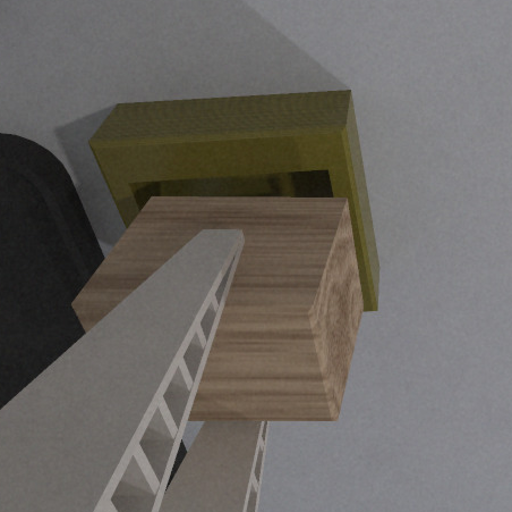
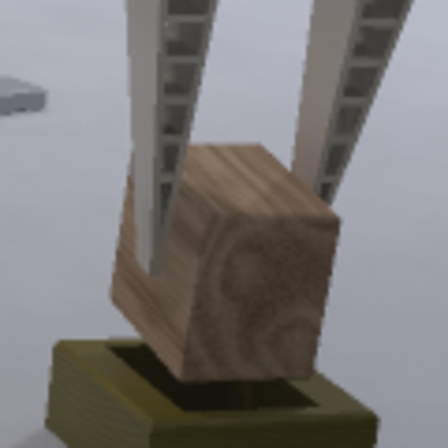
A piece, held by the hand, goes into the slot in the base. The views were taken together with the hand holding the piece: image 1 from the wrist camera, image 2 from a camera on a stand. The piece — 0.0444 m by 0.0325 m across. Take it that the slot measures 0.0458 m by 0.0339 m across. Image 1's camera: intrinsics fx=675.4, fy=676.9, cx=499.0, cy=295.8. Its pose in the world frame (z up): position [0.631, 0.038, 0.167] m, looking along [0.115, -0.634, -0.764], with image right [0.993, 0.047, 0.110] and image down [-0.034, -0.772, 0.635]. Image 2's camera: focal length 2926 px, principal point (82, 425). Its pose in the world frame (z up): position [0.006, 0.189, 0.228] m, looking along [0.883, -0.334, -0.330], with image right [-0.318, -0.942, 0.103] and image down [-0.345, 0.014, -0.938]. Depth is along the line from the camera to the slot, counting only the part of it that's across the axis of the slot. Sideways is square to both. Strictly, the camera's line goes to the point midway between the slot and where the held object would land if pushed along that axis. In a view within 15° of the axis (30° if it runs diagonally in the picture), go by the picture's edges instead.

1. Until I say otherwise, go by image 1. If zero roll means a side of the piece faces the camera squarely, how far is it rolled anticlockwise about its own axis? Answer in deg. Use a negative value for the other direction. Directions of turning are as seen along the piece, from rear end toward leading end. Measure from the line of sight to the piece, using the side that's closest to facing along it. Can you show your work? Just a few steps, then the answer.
Across its leading end, its midline runs from (178, 252) to (352, 253)
Square to the camera, that would run from (176, 215) to (347, 286)
So it's rolled about 30° anticlockwise
Answer: 30
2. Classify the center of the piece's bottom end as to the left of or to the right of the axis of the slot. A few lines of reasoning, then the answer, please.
Leading end at (265, 252), slot at (247, 236)
Gap along the axis ≈ 6.6 mm
Pushed straight in, it lands at (269, 237)
Its miss has a component of 21.5 px to the right
Scale that way ≈ 4.25 px/mm
Offset = 21.5 / 4.25 = 5.1 mm
Answer: right
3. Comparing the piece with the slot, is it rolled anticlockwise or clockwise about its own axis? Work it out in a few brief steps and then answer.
Across its leading end, its midline runs from (178, 252) to (352, 253)
Matched to the slot, that would run from (178, 254) to (352, 251)
So it's rolled about 2° clockwise
Answer: clockwise
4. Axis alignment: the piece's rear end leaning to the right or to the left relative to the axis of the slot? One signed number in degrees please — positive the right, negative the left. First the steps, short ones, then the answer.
Leading end at (265, 252)
30 mm back along its center line: (228, 336)
If it were straight, that would be at (243, 336)
The difference has a component of 14.6 px to the left
At about 5.06 px/mm, that's 14.6 / 5.06 = 2.9 mm
Its rear end leans asin(2.9 / 30) = 6° that way, so its leading end points to the right
Answer: -6
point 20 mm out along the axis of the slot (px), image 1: (232, 285)
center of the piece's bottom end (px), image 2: (208, 341)
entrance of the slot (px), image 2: (210, 375)
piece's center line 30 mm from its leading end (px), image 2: (228, 219)
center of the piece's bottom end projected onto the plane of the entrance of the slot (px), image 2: (204, 368)
